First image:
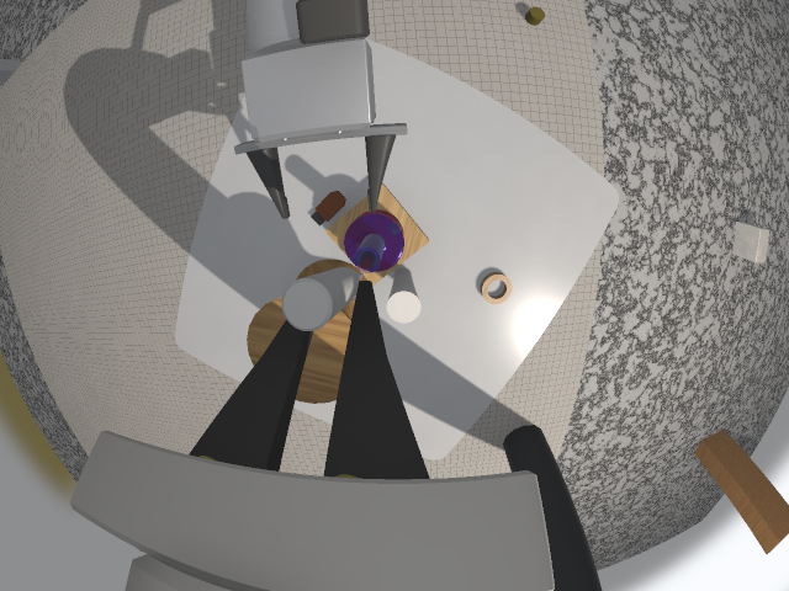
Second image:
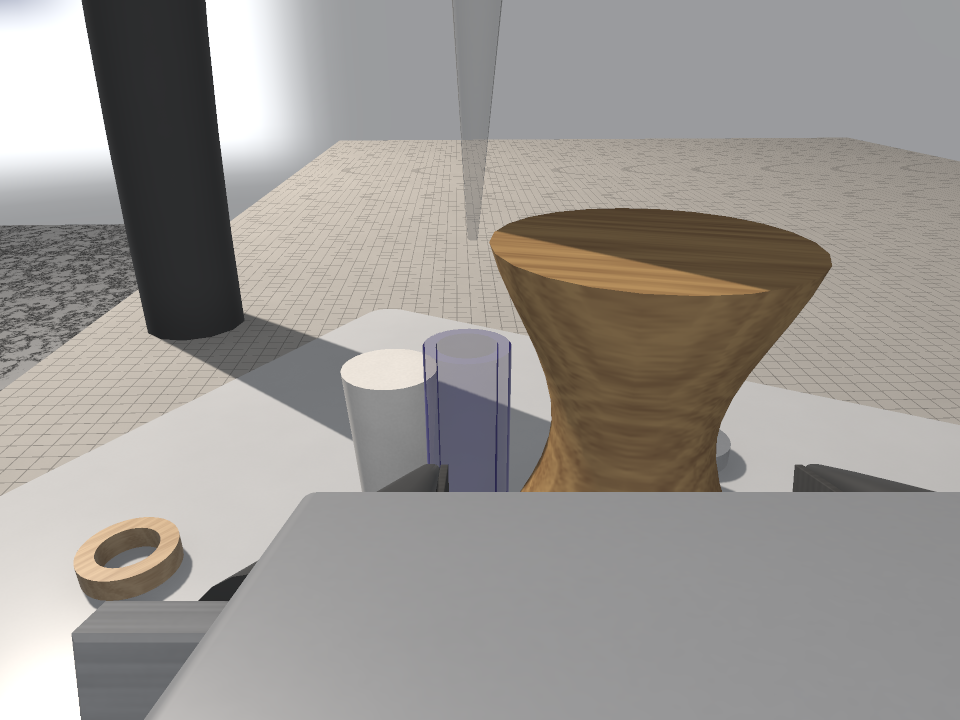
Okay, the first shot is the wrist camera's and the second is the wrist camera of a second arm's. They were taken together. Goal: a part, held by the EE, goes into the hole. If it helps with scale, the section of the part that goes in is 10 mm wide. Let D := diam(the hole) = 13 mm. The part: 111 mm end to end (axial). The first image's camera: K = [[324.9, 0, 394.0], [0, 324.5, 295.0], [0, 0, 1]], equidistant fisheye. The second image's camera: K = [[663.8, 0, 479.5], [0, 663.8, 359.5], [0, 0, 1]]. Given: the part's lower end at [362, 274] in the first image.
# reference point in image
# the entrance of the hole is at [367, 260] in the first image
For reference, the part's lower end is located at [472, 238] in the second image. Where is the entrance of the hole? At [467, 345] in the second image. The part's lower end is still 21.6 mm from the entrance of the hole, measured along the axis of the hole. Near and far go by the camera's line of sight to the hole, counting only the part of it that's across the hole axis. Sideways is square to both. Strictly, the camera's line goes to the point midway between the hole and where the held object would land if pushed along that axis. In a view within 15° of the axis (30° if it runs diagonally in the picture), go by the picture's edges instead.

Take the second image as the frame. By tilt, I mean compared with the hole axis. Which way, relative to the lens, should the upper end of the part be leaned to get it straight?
Away from the lens

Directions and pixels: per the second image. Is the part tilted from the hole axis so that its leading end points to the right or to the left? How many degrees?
left, 1 deg

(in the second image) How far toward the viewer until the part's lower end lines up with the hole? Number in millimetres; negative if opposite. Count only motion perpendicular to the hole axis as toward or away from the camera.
+4

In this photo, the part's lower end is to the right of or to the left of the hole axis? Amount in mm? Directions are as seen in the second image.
right, 1 mm

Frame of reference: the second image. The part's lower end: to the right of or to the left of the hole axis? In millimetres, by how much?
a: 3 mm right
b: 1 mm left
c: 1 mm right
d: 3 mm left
c
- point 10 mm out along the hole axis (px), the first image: [365, 263]
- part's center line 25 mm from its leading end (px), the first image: [355, 278]
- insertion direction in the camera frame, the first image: [0.02, -0.35, 0.94]
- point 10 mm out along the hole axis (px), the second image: [466, 299]
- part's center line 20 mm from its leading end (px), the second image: [474, 137]
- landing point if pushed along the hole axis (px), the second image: [473, 338]
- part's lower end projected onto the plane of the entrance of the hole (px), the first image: [365, 265]
